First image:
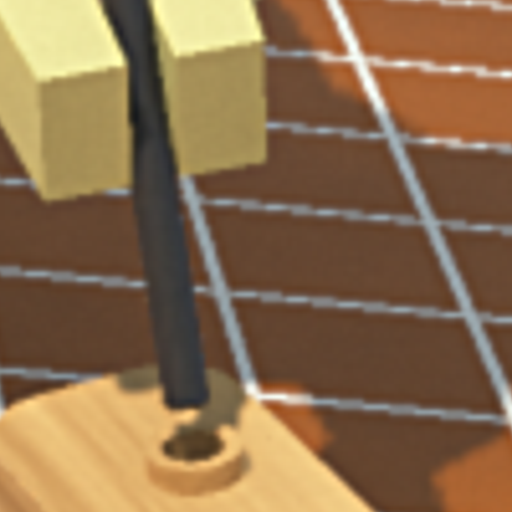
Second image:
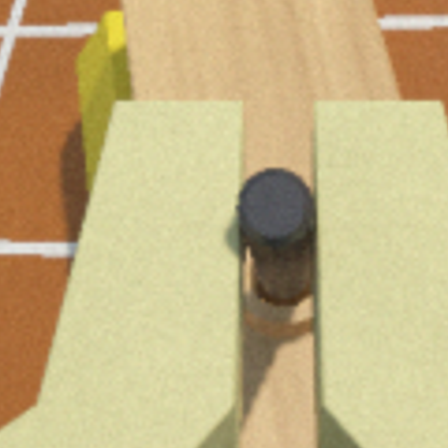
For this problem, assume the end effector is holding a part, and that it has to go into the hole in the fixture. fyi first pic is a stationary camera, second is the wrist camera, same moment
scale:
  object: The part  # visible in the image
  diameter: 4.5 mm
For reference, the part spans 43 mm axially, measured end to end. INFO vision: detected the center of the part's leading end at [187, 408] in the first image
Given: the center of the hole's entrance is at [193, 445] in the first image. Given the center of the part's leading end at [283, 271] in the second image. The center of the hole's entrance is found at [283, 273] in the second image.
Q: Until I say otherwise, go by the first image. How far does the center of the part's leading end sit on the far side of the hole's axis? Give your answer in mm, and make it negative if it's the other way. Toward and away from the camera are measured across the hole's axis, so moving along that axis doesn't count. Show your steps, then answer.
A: The first image: tip at [187, 408], hole at [193, 445]
The second image: tip at [283, 271], hole at [283, 273]
Let g be the gap along the axis, d the offset away from the first image's camera, and s the offset to the right in the first image
s ≈ -0.3 mm
In the first image it looks 3.6 mm out along the axis: 0.87 g + 0.5 d = 3.6
In the second image it looks 0.2 mm out along the axis: 0.46 g - 0.87 d + 0.18 s = 0.2
Solving: g = 3.3 mm, d = 1.5 mm
=> +1.5
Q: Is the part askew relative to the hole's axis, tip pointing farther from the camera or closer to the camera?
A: Closer
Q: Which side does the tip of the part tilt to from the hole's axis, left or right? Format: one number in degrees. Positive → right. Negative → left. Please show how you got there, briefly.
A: Tip at [187, 408]
30 mm back along its center line: [141, 98]
If it were straight, that would be at [164, 127]
The difference has a component of 21.0 px left
At about 10.78 px/mm, that's 21.0 / 10.78 = 1.9 mm
Its tail end leans asin(1.9 / 30) = 4° that way, so its tip points right
=> +4
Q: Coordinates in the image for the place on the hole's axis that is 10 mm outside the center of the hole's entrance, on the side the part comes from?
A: [186, 354]
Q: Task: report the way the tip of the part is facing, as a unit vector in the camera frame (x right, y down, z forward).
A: [0.16, 0.98, 0.08]
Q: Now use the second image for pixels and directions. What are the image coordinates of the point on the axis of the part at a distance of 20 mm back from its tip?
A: [280, 247]
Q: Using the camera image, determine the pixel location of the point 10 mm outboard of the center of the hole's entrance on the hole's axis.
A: [284, 216]
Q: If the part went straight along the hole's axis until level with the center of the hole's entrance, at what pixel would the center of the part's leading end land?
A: [283, 289]
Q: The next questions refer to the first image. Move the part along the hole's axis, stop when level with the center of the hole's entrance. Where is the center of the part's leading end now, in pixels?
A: [189, 438]
